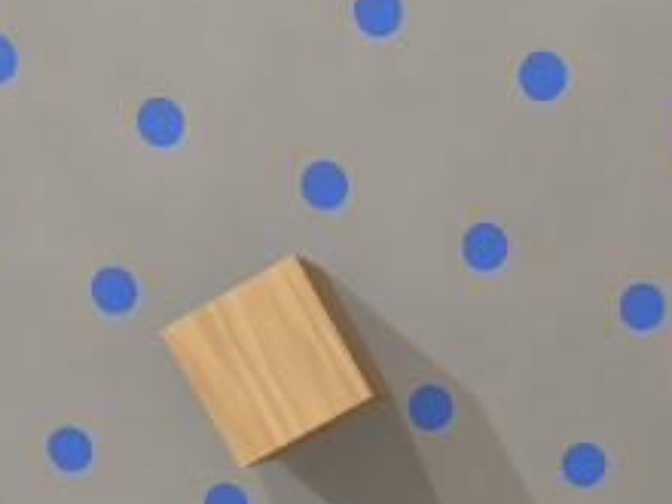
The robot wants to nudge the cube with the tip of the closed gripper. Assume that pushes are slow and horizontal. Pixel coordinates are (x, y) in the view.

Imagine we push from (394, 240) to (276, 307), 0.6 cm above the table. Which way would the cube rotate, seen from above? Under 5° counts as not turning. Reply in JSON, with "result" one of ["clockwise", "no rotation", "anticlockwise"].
{"result": "anticlockwise"}
